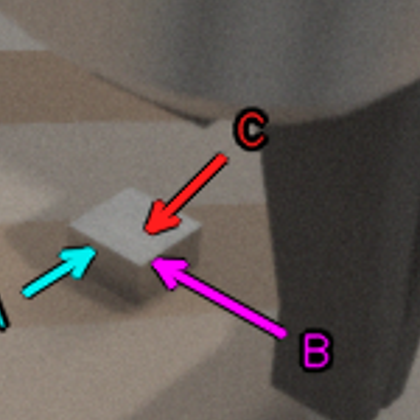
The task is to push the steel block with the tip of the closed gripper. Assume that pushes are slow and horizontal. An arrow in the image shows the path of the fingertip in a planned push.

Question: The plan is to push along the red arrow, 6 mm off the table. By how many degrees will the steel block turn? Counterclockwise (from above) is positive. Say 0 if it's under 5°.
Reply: 0
